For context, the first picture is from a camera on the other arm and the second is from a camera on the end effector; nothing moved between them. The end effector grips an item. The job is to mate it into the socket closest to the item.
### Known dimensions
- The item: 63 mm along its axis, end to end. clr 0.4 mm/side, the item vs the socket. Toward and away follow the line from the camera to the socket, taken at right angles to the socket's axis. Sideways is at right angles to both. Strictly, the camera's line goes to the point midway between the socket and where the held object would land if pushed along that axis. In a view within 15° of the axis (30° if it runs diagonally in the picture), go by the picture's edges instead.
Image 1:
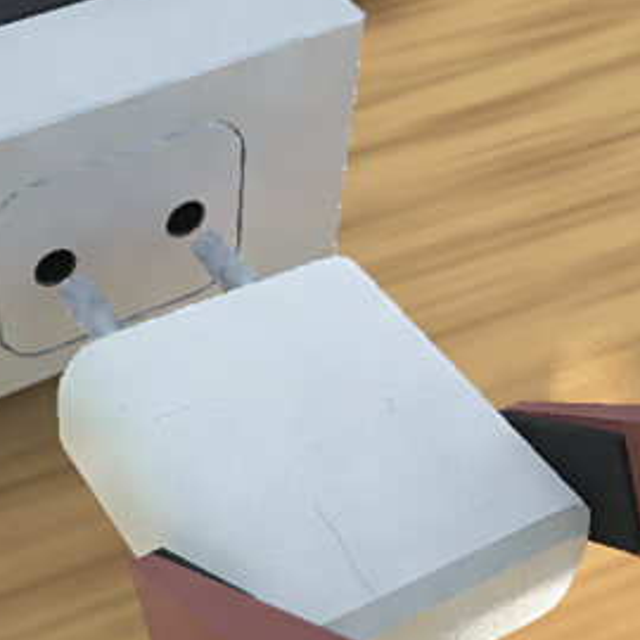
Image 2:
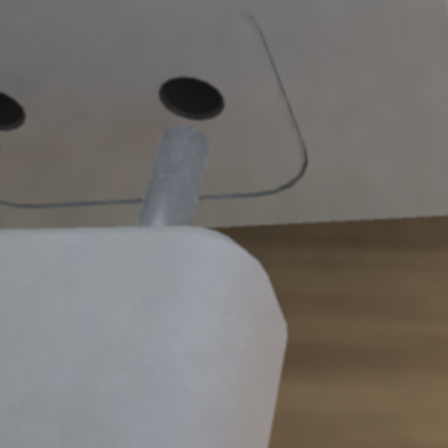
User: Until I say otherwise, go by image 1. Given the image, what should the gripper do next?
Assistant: Roll the item 3.0° counterclockwise, as seen from its rear end. Then slide it straight in.
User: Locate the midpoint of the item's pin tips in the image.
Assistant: (140, 263)
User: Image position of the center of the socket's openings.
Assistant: (121, 243)
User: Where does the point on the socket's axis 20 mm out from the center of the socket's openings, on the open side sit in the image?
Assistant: (200, 341)
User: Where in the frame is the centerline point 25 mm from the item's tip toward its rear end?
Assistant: (242, 391)
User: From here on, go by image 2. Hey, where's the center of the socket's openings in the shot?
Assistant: (91, 104)
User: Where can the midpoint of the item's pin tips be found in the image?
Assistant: (83, 139)
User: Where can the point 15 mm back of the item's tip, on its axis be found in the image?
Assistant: (38, 272)
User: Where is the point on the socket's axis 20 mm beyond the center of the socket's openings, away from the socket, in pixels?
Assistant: (33, 278)
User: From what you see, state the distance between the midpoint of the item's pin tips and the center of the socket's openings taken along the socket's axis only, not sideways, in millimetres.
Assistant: 4.4
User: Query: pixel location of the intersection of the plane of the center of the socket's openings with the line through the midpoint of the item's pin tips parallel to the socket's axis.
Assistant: (94, 105)
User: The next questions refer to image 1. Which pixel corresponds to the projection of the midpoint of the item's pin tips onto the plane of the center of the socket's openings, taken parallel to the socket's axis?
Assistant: (123, 243)
